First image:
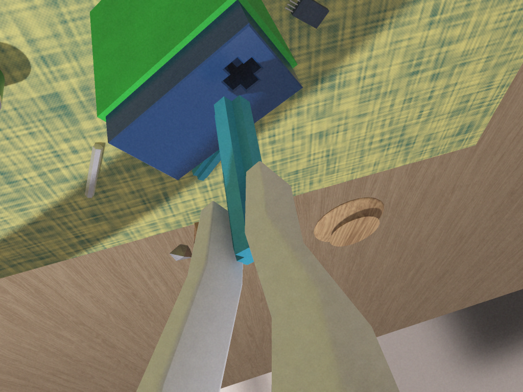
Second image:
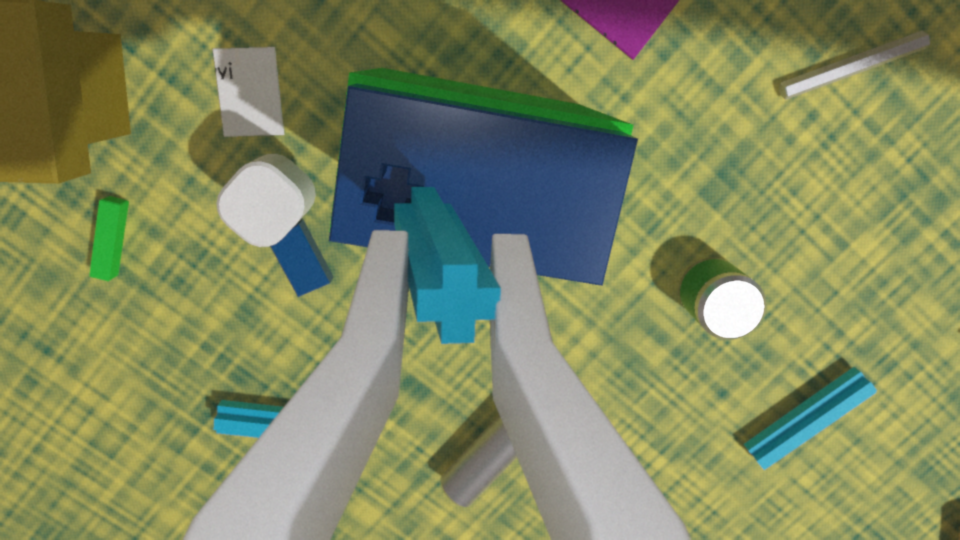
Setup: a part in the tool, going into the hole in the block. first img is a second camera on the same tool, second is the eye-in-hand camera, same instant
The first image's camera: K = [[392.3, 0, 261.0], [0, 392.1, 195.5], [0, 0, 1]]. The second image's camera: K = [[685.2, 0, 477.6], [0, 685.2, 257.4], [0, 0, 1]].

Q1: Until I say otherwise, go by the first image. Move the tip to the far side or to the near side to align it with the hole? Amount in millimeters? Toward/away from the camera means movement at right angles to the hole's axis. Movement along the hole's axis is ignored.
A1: near side, 2 mm
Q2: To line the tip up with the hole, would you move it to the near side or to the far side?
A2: near side
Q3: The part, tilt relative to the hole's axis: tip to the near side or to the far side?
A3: near side
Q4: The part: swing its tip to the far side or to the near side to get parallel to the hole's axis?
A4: far side
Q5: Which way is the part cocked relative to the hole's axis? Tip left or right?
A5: right
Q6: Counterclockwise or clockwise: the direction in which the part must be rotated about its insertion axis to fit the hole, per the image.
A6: clockwise
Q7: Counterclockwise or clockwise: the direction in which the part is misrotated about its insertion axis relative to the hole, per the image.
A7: counterclockwise
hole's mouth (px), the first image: (242, 75)
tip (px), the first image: (231, 108)
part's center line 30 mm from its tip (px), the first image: (243, 173)
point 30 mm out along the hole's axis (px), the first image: (264, 127)
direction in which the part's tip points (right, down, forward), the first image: [-0.17, -0.85, 0.50]
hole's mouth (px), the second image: (391, 195)
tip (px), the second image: (422, 214)
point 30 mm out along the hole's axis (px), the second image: (379, 221)
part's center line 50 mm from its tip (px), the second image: (450, 283)
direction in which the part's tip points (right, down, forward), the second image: [-0.17, -0.30, 0.94]
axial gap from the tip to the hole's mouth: 13 mm
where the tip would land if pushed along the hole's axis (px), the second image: (424, 203)
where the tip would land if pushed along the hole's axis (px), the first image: (224, 87)
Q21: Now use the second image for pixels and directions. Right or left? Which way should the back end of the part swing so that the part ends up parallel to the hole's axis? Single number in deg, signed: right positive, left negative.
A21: -8
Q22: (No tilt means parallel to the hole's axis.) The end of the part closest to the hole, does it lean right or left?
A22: It leans left.
